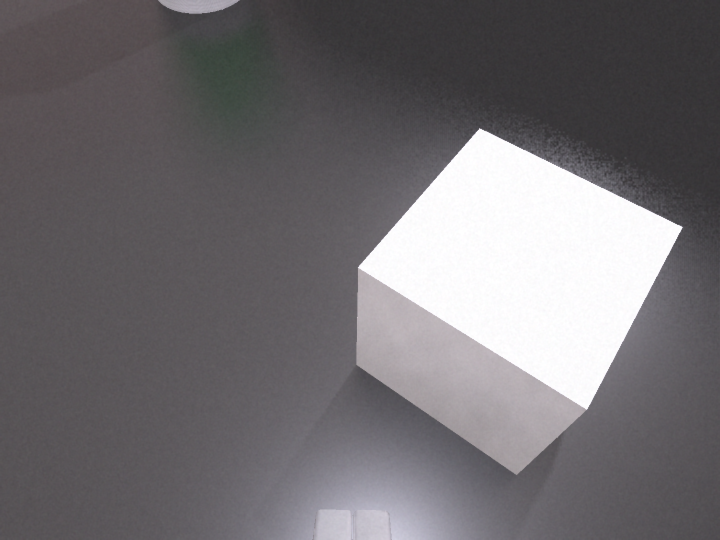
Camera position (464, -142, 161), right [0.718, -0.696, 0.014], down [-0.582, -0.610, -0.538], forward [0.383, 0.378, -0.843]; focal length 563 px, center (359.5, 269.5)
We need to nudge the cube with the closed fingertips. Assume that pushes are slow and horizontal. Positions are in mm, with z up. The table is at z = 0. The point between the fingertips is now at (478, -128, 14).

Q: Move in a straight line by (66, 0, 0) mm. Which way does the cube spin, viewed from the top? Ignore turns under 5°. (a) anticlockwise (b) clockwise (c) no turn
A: a

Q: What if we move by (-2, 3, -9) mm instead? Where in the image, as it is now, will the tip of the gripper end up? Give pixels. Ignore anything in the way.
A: (340, 534)

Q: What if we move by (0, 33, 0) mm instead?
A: (266, 434)
